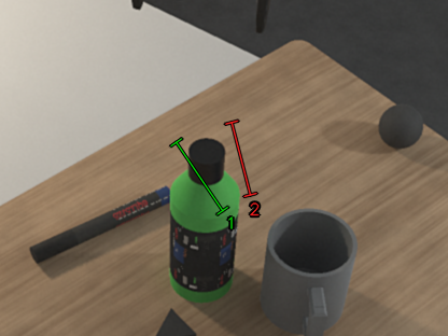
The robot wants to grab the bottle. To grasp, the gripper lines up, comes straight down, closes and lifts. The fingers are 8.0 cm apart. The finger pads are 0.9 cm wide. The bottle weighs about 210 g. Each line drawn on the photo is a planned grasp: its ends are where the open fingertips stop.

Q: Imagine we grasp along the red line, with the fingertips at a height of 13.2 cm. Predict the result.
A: The fingers miss it, and close on air.
